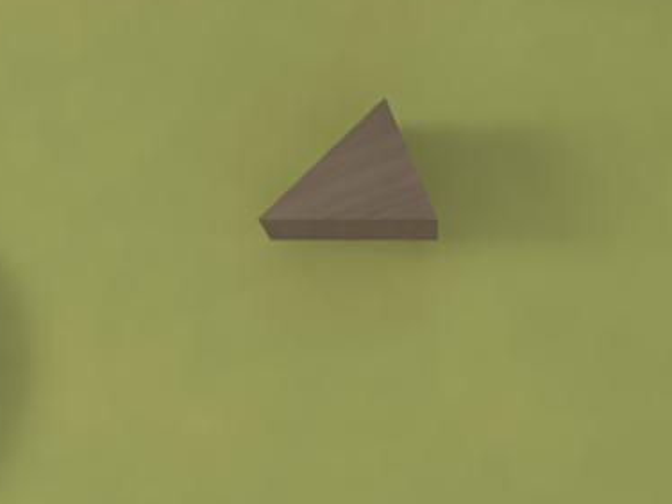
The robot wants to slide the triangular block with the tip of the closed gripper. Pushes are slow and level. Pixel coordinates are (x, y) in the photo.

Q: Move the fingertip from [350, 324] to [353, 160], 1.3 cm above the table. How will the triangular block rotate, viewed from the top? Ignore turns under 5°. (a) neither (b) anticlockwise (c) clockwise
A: c

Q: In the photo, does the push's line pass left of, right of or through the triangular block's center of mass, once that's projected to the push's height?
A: Left of it

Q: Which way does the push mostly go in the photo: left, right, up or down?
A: up
